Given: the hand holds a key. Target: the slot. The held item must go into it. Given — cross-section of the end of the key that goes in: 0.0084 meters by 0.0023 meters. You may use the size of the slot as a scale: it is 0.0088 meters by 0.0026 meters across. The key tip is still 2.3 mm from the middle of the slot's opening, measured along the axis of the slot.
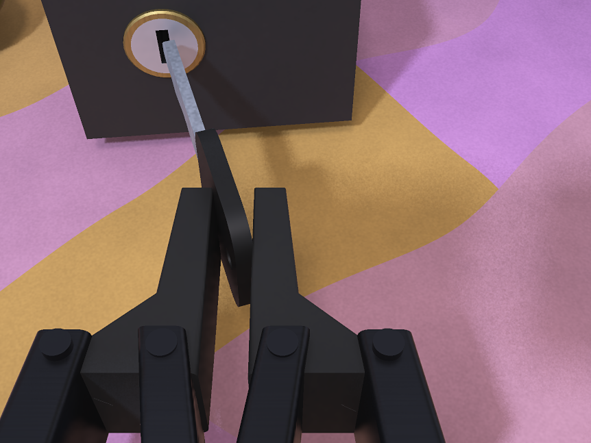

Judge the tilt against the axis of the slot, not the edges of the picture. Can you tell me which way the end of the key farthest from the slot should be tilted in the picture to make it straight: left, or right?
Left
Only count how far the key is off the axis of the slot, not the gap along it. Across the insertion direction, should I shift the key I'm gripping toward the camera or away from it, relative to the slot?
I should shift it away from the camera.
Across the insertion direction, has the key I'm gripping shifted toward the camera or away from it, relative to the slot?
It has shifted toward the camera.
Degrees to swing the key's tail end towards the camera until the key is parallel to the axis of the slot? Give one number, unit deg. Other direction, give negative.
3
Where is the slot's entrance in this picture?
(164, 46)
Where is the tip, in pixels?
(168, 46)
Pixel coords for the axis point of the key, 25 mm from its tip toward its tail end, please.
(196, 132)
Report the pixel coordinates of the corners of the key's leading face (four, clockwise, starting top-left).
(162, 43), (172, 40), (174, 49), (163, 52)
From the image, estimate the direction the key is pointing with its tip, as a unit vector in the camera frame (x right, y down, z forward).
[-0.30, -0.82, 0.49]
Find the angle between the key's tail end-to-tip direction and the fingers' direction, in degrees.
19
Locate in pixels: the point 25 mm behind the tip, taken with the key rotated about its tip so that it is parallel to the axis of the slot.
(166, 128)
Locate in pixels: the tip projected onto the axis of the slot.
(164, 53)
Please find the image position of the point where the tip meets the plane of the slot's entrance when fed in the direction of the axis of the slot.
(168, 39)
